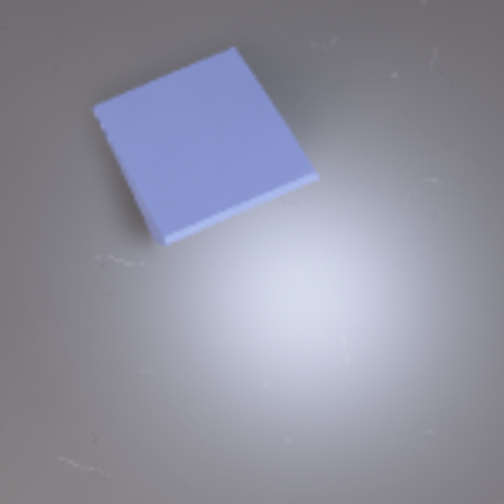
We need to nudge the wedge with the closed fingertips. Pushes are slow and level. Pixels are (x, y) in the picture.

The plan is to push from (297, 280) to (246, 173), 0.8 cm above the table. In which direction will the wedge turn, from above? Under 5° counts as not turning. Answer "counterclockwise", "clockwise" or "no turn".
counterclockwise
